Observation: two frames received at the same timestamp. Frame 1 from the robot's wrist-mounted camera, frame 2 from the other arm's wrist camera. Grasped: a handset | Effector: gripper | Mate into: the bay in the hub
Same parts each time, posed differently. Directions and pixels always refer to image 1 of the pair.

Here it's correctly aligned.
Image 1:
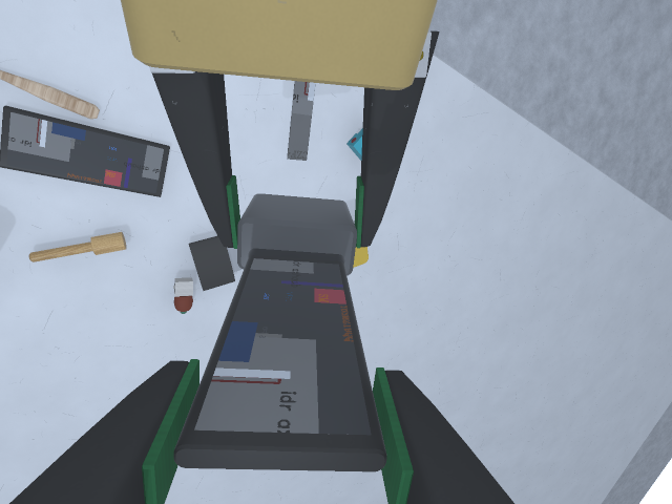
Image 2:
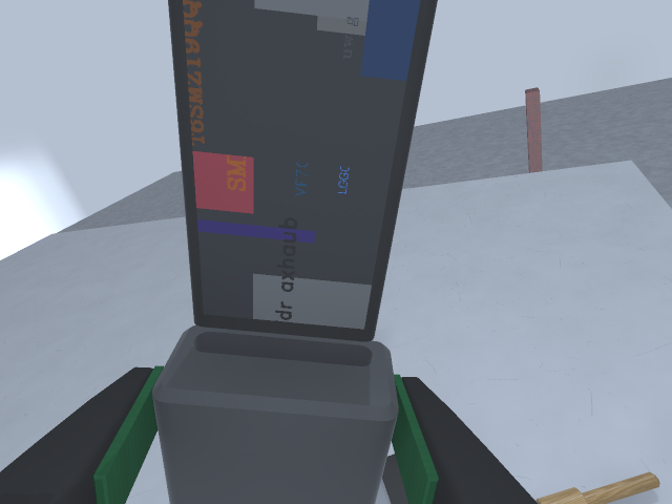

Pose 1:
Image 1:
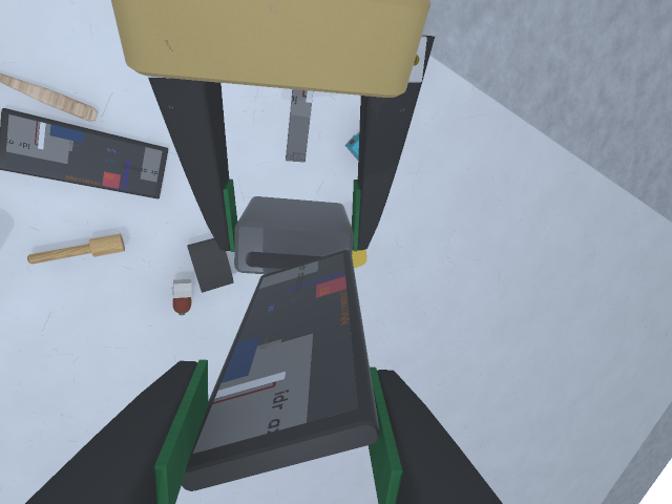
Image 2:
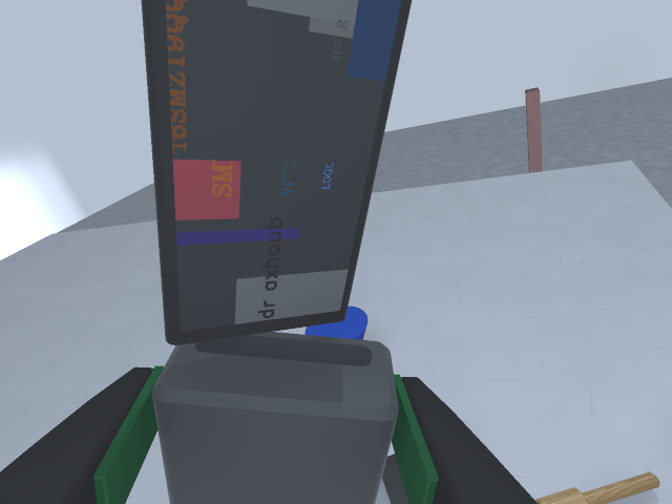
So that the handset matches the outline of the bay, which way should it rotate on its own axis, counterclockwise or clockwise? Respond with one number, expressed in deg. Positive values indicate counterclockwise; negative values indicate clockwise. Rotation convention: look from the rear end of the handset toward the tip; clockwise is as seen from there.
-23
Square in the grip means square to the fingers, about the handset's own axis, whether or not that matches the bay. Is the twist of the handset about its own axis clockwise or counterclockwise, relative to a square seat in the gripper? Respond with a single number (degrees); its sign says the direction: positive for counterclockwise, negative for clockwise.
23
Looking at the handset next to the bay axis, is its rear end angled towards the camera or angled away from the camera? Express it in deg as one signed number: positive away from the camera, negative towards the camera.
-1
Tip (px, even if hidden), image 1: (305, 268)
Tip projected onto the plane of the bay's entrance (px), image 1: (305, 262)

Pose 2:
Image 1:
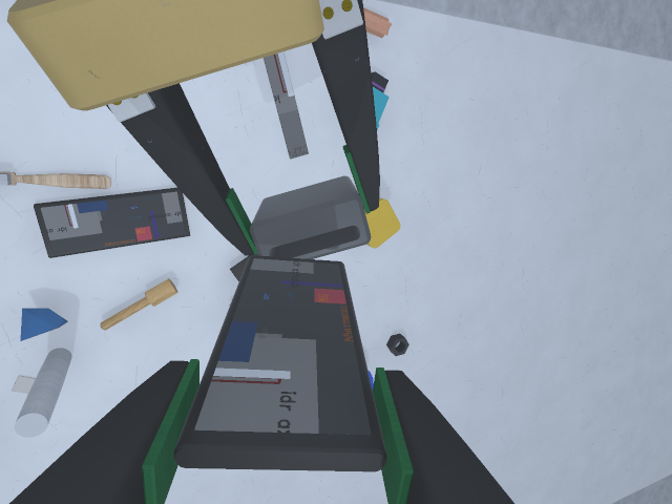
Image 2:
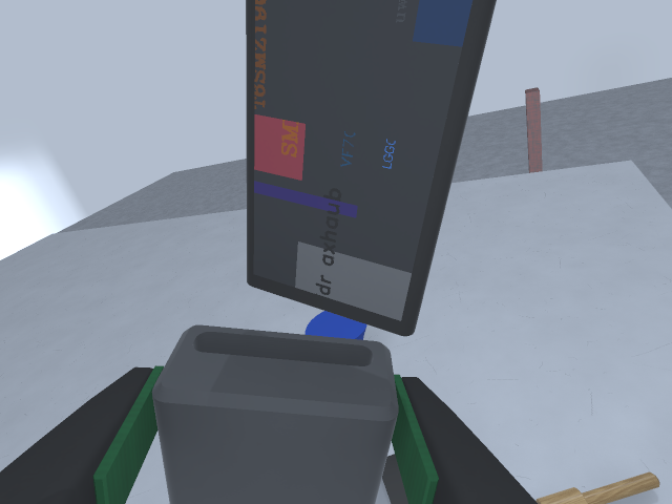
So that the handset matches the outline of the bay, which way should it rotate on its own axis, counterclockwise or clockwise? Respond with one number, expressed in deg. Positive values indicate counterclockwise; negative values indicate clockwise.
21
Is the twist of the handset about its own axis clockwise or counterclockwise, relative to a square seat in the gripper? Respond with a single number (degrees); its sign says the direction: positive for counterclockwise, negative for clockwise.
0
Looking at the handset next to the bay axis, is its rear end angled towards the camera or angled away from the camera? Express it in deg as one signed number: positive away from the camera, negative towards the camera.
0
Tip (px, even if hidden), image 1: (296, 264)
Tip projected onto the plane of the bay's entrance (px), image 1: (297, 254)

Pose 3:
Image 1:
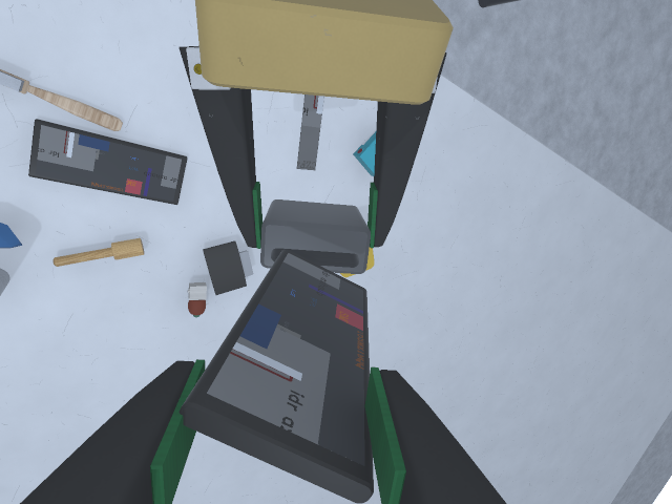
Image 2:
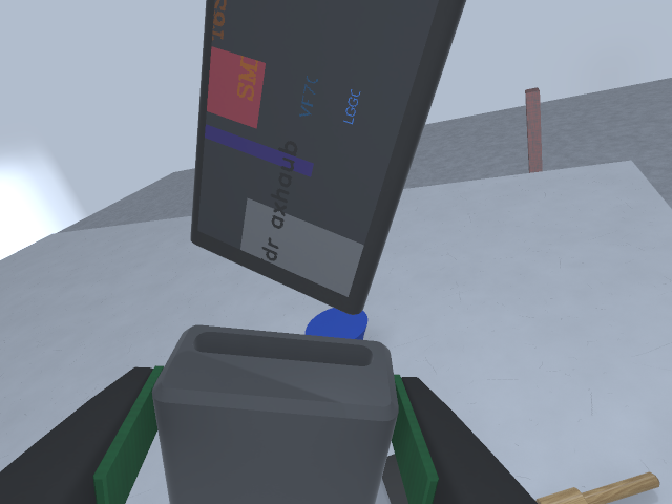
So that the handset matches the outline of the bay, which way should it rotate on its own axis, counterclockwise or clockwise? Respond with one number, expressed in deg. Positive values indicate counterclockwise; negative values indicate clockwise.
22
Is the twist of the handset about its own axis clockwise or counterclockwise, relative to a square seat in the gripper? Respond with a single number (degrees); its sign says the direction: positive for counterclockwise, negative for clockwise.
-22
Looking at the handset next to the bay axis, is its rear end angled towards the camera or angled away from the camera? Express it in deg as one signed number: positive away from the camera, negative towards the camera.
-2
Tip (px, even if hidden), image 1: (323, 274)
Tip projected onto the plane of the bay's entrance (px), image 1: (322, 258)

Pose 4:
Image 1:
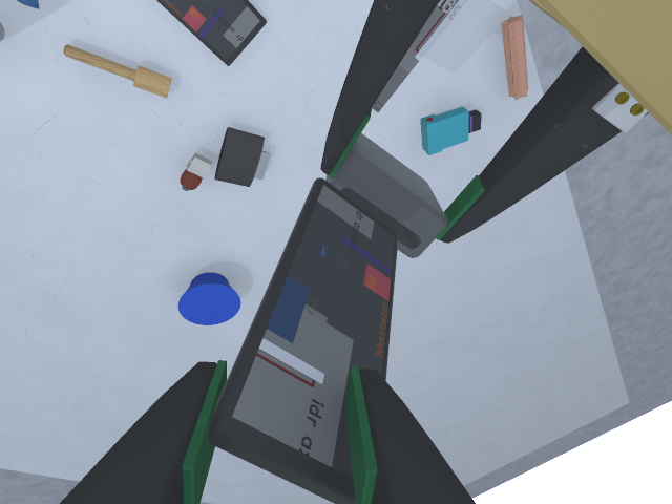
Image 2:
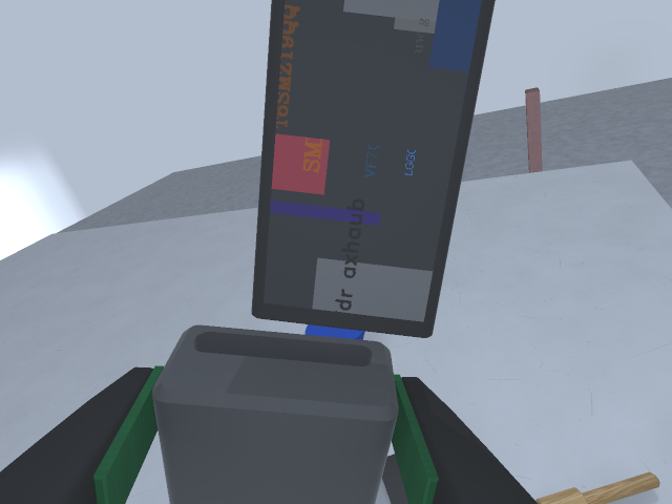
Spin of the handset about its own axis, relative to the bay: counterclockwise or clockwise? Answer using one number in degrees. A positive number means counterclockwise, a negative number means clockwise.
-2
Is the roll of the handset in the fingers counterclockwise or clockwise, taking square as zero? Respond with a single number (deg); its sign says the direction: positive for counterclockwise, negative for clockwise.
-30
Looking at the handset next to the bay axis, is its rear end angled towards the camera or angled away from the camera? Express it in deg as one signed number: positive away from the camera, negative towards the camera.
10
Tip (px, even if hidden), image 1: (357, 210)
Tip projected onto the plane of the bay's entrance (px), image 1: (356, 202)

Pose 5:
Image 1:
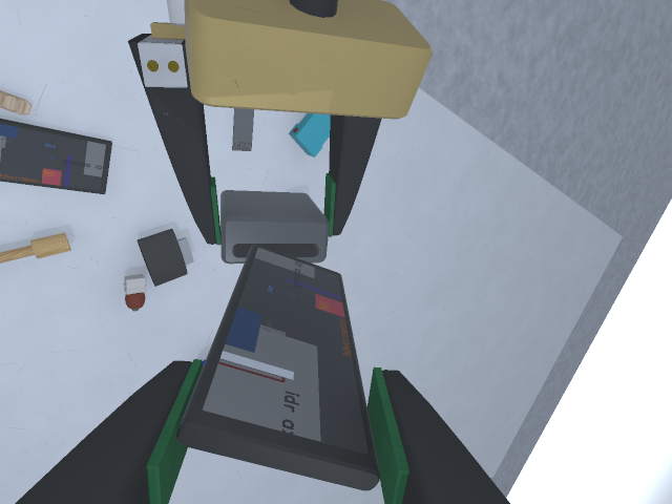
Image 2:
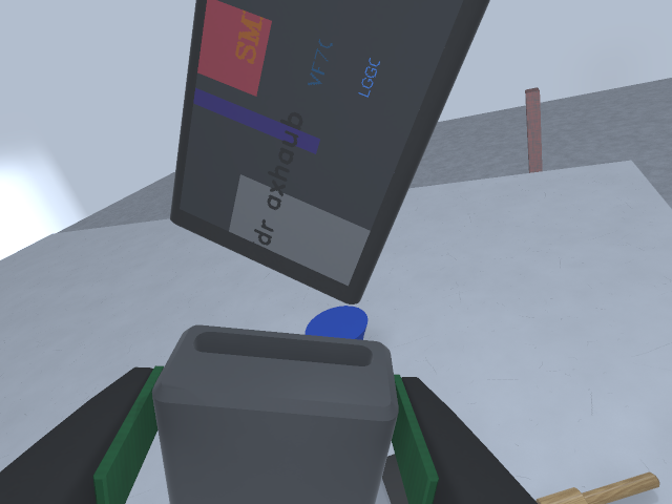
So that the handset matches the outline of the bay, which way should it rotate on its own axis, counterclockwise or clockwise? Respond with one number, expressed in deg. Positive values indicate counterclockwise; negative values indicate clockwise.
17
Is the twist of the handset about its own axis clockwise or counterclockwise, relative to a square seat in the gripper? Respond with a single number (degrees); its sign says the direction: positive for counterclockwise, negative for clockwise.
-17
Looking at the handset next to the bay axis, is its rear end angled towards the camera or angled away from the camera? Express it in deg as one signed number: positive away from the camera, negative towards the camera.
-6
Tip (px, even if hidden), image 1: (296, 264)
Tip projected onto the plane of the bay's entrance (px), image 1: (286, 241)
